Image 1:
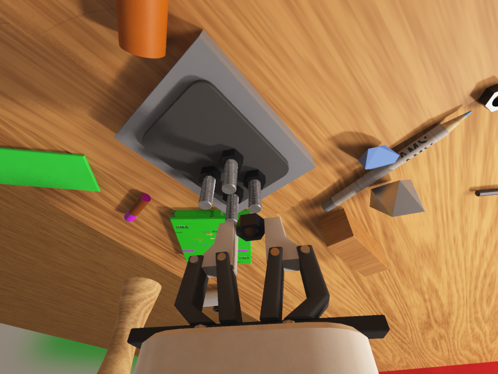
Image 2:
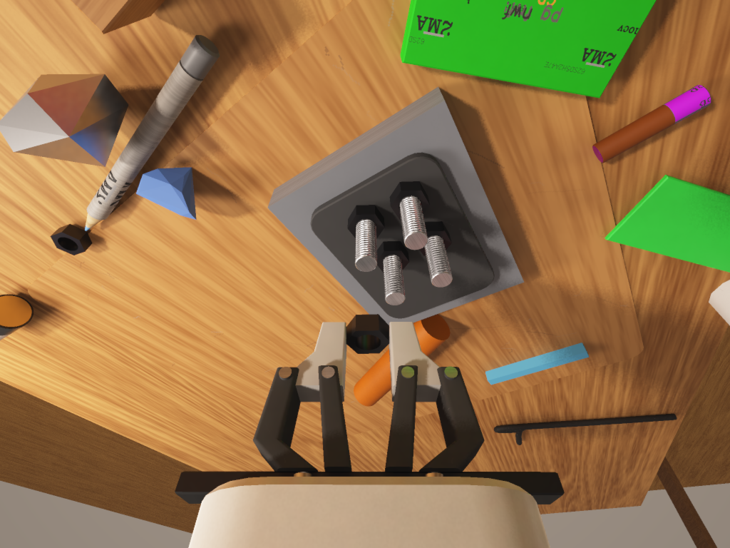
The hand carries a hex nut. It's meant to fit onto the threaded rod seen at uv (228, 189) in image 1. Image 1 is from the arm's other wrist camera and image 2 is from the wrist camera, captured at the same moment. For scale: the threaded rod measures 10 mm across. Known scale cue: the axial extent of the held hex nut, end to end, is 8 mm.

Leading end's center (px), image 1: (250, 221)
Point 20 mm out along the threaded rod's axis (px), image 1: (226, 212)
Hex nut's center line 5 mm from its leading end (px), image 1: (250, 228)
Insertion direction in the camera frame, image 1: [0.00, -0.70, 0.72]
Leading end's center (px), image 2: (367, 326)
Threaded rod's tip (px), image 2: (395, 299)
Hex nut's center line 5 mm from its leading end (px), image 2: (367, 335)
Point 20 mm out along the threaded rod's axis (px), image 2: (397, 332)
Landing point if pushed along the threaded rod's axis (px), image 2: (367, 287)
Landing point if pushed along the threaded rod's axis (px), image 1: (250, 195)
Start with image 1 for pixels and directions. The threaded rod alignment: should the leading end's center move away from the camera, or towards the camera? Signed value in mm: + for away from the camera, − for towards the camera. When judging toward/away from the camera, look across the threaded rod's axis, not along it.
-4.9
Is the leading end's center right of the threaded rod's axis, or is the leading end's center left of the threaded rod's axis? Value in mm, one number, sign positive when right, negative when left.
14.9
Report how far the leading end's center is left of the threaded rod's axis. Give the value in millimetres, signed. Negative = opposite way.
-14.9
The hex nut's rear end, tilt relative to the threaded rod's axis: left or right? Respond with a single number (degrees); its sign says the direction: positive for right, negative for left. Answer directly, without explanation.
0
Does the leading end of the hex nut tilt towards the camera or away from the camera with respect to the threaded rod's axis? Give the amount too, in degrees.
0°
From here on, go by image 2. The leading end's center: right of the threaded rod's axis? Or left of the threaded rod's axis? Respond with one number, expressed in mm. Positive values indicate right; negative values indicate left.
-12.9
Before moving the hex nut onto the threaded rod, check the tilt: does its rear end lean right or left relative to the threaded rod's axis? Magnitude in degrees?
0°
